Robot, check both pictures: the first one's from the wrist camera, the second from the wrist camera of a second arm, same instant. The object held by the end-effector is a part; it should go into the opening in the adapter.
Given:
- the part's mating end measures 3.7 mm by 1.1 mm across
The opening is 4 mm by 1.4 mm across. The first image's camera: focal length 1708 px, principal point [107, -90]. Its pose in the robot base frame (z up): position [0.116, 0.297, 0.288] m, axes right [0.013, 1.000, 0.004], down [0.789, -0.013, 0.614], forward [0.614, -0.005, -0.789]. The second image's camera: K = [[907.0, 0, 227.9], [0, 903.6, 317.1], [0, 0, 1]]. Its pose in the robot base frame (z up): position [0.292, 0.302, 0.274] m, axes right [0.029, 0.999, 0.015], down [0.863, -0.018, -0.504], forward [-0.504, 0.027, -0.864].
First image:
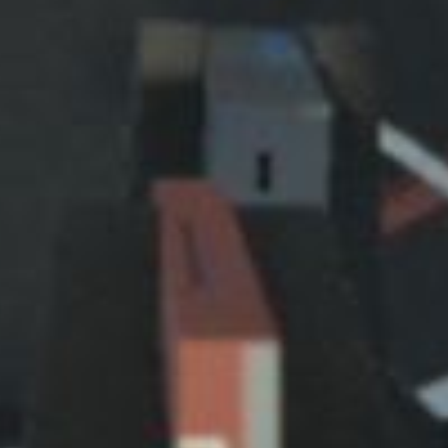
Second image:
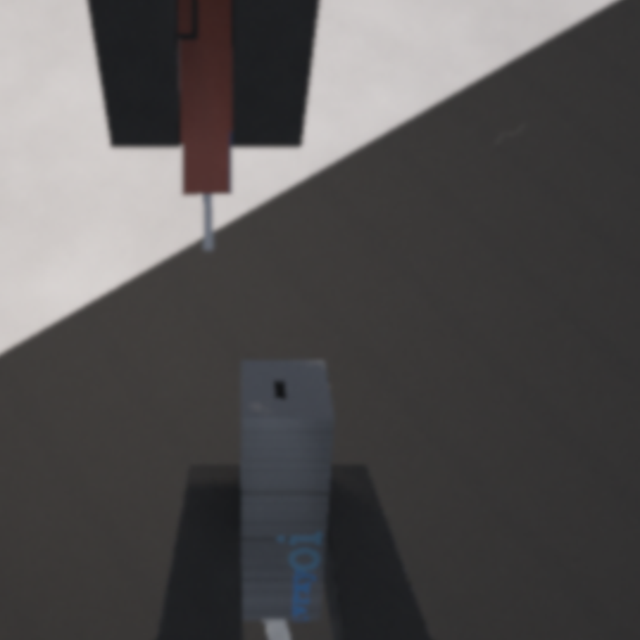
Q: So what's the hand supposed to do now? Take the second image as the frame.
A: Swing the part's rear end 7° closer to the camera, pivoting on its tip. Shift the part 9.0 mm right and 1.8 mm closer to the camera. Then push it straight in.
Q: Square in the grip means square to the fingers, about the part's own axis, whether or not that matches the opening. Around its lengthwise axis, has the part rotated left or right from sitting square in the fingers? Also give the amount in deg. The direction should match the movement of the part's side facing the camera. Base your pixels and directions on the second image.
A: Can't tell exactly from this view: probably between 4° left and 25° right. I'd look again from closer, or from another side.
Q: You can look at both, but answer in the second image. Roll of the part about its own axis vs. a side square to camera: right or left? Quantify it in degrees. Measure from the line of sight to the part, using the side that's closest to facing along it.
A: Can't tell exactly from this view: probably between 24° left and 10° right. A closer look or another angle would help.
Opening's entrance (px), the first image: [264, 171]
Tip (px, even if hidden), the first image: [183, 212]
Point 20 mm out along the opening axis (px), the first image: [284, 237]
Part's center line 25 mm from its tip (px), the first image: [198, 279]
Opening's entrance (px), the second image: [280, 389]
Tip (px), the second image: [208, 245]
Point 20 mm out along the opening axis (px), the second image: [284, 248]
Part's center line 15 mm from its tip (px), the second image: [206, 119]
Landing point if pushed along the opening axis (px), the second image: [210, 381]
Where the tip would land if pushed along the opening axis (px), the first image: [175, 151]
